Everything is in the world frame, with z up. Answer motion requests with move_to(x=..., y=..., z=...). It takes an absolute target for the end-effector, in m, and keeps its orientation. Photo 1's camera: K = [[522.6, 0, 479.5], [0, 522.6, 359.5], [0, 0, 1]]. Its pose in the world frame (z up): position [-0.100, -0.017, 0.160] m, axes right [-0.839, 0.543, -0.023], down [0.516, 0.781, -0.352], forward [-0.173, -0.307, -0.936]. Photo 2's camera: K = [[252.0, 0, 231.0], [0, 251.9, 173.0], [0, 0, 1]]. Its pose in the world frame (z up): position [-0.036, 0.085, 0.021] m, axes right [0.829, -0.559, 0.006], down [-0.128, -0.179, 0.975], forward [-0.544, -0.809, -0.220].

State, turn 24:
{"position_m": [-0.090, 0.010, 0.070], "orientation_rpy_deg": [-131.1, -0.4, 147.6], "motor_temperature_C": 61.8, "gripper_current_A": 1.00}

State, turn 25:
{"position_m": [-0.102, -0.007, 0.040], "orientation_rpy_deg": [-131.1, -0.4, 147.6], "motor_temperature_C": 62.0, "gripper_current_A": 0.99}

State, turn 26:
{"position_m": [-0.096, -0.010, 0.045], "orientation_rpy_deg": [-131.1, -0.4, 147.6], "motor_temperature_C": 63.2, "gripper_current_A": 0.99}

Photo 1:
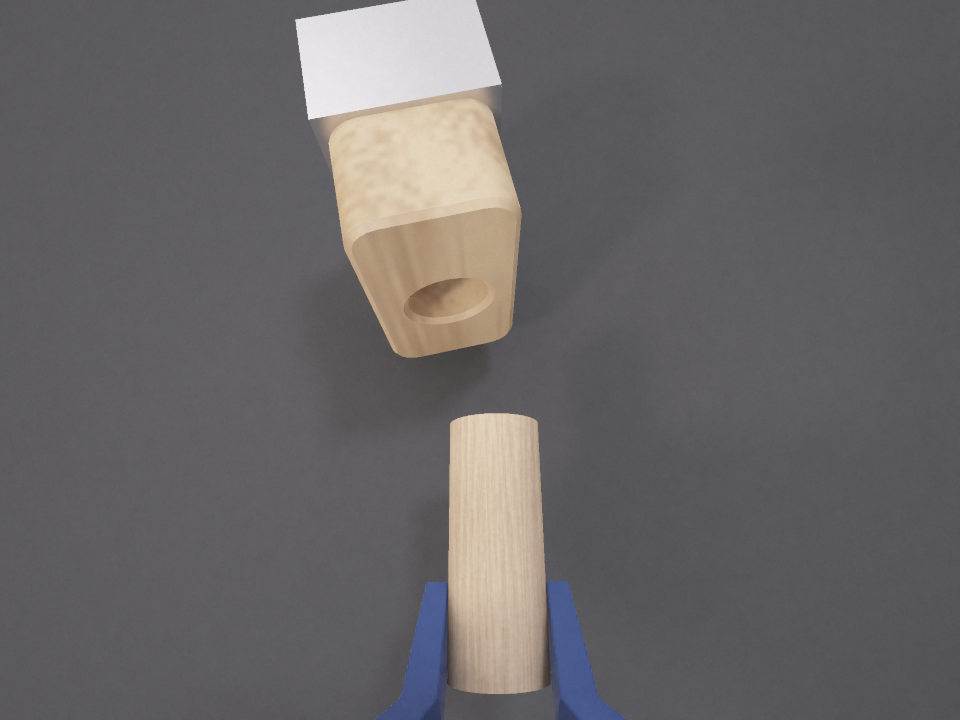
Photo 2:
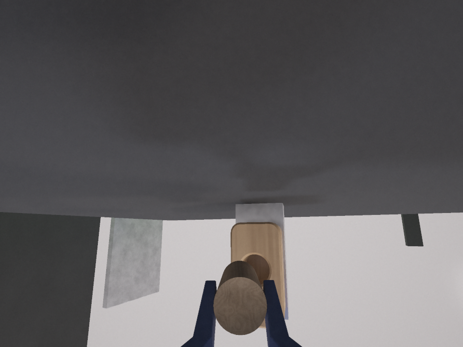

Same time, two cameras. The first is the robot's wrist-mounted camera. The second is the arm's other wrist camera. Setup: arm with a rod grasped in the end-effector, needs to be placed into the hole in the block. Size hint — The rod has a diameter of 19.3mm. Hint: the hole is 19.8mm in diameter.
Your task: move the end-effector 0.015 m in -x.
move_to(x=-0.111, y=-0.010, z=0.045)
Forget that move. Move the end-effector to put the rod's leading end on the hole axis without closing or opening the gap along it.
move_to(x=-0.093, y=-0.011, z=0.045)
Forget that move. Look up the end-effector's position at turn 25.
[-0.102, -0.007, 0.040]
